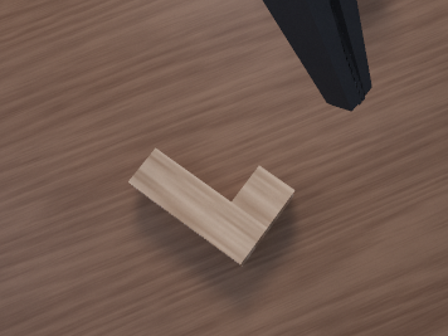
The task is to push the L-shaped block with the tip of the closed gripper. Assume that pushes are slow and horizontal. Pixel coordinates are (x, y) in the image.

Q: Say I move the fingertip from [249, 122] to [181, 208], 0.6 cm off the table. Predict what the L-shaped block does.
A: It slides, and turns counterclockwise by about 30° (seen from above).
